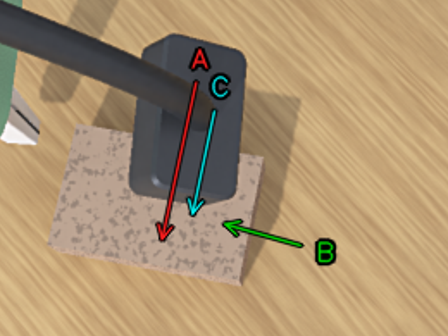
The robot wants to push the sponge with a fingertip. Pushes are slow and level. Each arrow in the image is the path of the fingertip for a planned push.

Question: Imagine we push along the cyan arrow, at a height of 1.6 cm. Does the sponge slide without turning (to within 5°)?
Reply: No
